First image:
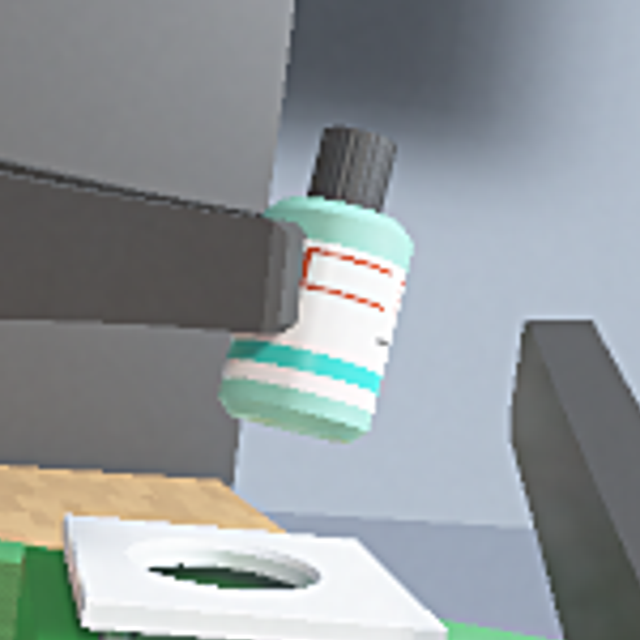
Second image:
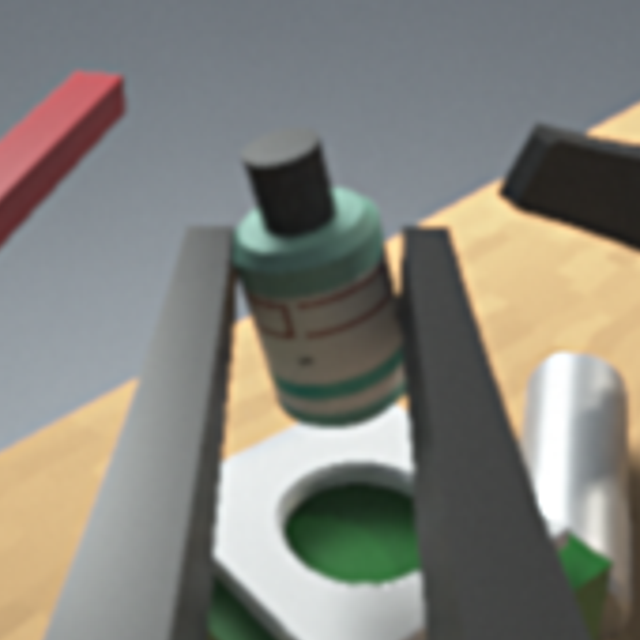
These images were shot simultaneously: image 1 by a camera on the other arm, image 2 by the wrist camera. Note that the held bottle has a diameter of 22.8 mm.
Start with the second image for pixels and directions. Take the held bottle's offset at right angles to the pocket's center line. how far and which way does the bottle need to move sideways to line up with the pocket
3.0 mm right
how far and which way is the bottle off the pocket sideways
3.0 mm left
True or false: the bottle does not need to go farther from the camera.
True
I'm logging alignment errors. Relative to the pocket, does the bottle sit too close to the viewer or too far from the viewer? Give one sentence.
It sits too far from the viewer.
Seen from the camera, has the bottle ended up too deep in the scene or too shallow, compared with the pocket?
Too deep
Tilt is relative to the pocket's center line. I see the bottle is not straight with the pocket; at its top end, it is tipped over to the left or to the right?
It is tipped to the left.
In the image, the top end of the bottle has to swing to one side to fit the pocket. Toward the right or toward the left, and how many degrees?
Toward the right, 13°
